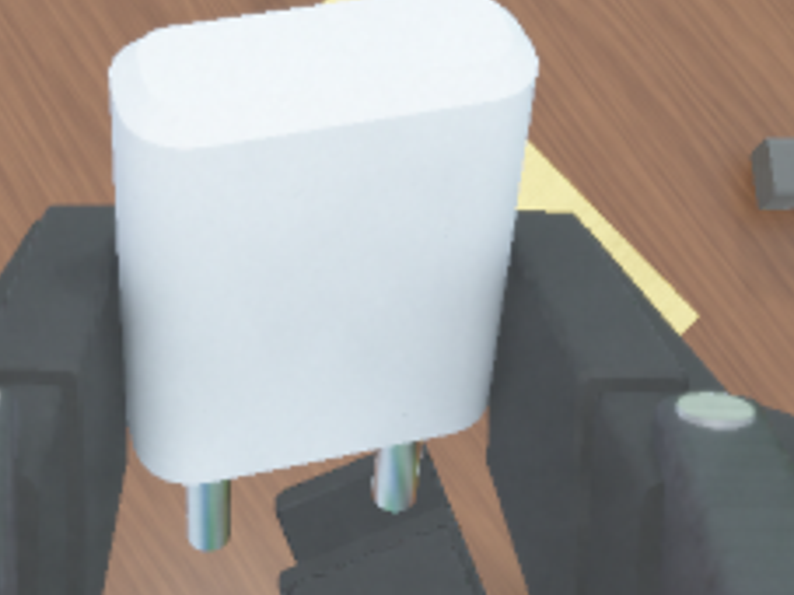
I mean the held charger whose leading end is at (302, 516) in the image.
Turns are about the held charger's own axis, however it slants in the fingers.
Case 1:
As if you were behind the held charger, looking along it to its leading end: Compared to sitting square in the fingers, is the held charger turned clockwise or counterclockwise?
counterclockwise
